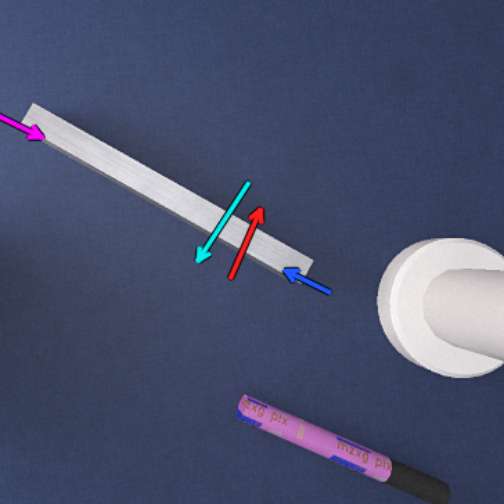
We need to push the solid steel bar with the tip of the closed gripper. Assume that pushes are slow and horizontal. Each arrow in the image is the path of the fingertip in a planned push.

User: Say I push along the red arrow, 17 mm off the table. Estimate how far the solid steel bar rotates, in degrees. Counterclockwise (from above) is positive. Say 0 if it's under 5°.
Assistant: 18
